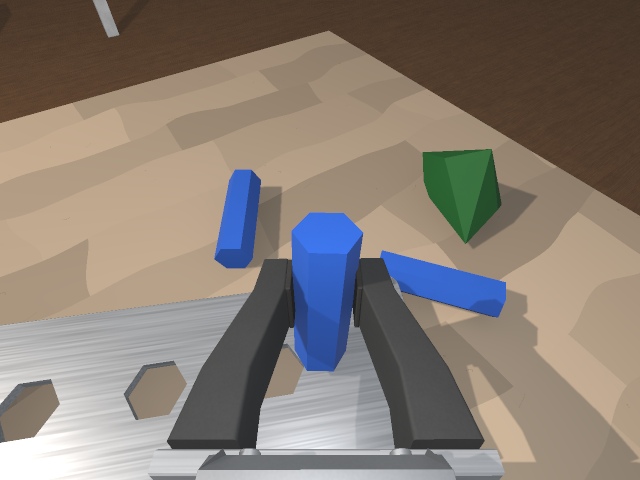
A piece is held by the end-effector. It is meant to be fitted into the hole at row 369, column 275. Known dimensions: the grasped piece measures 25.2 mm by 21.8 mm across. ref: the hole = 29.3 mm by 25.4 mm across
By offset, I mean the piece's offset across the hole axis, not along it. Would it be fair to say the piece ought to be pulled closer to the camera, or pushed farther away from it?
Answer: pulled
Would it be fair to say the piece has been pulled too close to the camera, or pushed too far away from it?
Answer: pushed
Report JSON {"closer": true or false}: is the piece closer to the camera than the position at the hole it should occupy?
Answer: {"closer": false}
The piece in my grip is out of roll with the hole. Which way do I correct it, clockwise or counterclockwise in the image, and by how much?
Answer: Counterclockwise, by 9.8°.
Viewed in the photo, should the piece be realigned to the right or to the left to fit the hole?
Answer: Left
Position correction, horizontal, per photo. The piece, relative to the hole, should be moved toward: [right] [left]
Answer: Left
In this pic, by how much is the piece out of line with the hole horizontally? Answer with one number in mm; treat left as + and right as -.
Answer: -22.7 mm
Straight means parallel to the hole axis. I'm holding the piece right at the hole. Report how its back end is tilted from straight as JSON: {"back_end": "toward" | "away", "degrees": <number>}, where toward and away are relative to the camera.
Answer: {"back_end": "away", "degrees": 9.7}
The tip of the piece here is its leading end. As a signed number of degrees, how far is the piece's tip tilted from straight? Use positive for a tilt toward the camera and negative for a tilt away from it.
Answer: +9.7°
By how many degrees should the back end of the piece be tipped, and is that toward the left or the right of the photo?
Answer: 1.5°, toward the left.
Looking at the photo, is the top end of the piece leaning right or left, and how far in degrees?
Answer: Right, 1.5°
